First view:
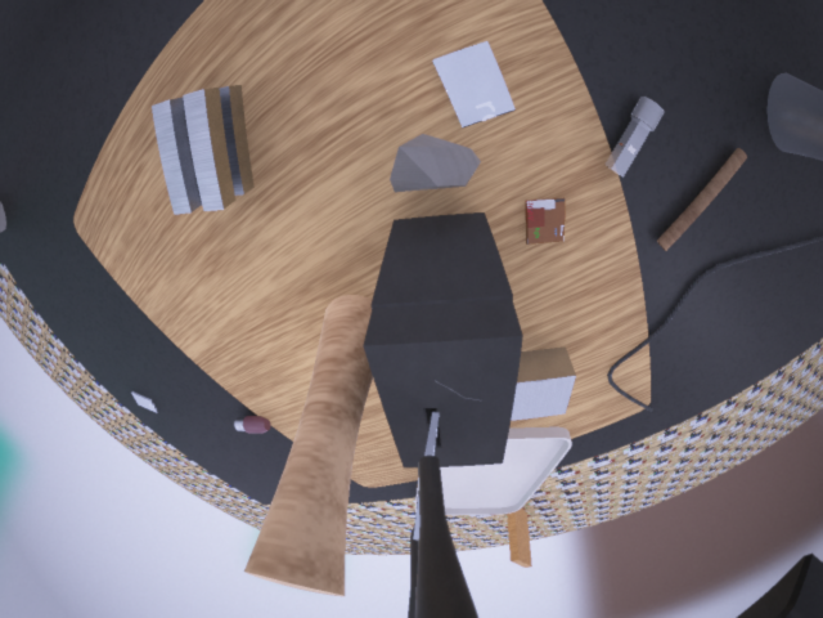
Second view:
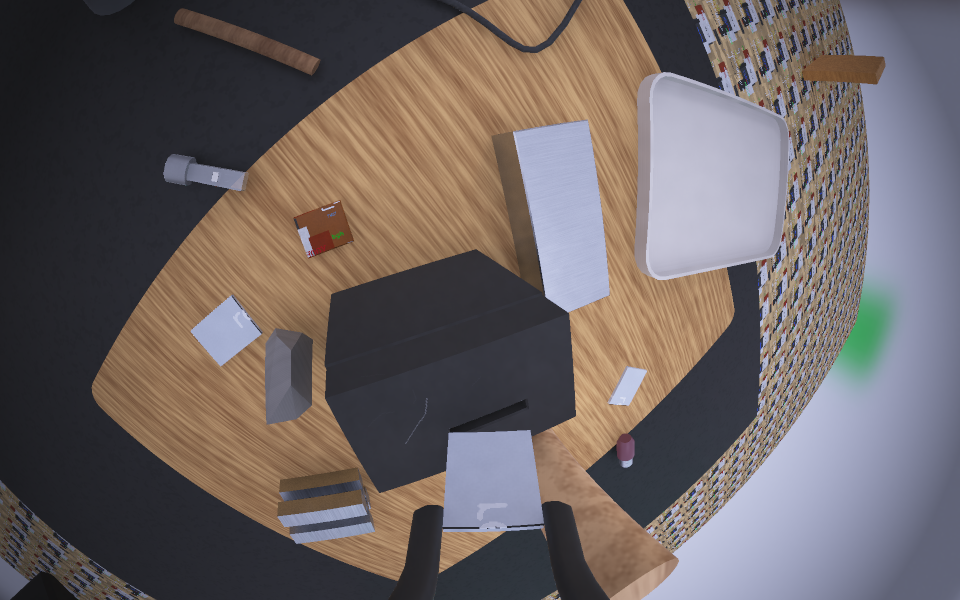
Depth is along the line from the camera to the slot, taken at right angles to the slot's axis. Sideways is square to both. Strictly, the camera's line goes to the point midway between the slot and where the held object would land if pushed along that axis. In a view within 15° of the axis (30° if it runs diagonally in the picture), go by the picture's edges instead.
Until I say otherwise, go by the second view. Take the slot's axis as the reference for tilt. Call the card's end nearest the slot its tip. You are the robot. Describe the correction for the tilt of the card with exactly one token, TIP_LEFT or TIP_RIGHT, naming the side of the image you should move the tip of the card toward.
TIP_LEFT
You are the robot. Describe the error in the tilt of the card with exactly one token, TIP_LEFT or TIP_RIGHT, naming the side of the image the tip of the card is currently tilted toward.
TIP_RIGHT
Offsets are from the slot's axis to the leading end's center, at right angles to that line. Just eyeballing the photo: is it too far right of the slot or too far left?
It's too far left.
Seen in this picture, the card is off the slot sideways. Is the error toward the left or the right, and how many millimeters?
Toward the left, 2.2 mm
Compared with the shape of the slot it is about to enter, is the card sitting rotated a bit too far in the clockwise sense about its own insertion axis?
Yes
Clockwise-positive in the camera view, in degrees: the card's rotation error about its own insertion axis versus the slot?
9°
